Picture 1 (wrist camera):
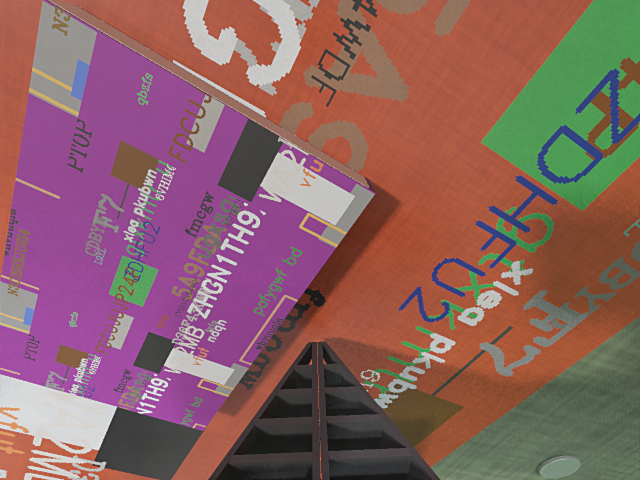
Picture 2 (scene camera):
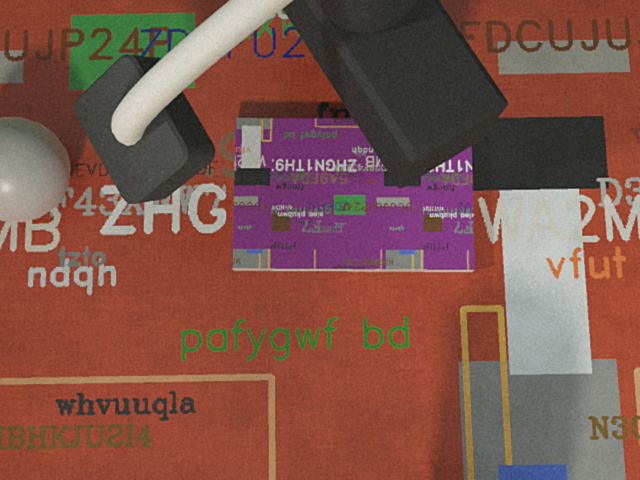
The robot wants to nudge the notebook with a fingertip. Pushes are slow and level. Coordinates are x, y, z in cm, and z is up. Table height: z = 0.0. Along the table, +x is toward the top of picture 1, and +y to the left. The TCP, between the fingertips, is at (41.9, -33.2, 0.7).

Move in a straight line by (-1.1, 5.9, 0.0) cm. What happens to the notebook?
It slides, and turns clockwise by about 20° (seen from above).
